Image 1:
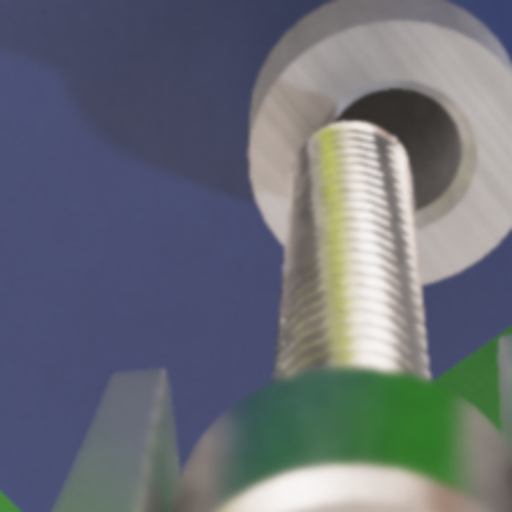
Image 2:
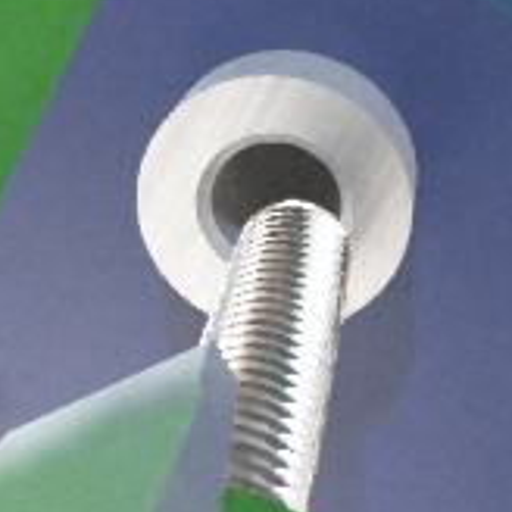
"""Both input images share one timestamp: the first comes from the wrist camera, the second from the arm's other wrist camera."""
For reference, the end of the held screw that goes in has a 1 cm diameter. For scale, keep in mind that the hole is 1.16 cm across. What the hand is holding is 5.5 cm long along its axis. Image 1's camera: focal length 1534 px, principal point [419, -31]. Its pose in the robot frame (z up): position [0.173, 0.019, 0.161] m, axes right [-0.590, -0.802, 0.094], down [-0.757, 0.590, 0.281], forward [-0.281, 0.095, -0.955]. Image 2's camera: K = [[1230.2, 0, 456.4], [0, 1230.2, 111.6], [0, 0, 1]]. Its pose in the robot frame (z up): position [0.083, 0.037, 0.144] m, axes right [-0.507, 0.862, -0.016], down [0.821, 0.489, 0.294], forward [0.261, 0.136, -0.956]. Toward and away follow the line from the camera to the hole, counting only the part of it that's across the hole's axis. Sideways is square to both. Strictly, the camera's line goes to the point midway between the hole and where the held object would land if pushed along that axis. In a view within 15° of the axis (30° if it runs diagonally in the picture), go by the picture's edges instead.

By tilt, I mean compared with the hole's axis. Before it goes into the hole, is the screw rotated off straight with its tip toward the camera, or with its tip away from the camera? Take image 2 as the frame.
It's rotated with its tip toward the camera.
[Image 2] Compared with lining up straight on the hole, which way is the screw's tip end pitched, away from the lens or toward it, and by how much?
Toward the lens, 2.0°
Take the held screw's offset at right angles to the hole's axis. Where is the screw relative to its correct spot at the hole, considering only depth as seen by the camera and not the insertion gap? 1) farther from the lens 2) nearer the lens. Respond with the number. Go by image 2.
1
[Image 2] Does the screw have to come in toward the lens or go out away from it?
in
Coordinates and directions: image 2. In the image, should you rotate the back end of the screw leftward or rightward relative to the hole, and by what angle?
Leftward, 2.2°
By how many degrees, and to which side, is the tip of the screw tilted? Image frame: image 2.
2.2° to the left
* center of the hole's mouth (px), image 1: [395, 158]
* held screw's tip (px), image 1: [351, 174]
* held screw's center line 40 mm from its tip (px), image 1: [351, 463]
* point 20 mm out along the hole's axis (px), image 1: [417, 270]
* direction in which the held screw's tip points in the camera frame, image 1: [-0.04, -0.29, 0.96]
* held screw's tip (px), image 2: [295, 249]
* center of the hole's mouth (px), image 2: [274, 208]
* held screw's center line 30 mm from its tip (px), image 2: [241, 457]
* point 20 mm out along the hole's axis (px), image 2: [230, 310]
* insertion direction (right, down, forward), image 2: [0.02, -0.29, 0.96]
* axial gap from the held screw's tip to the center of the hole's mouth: 1.7 mm
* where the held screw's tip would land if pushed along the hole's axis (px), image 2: [298, 242]
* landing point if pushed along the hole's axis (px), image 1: [350, 166]
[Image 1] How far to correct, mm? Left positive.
-3.8 mm
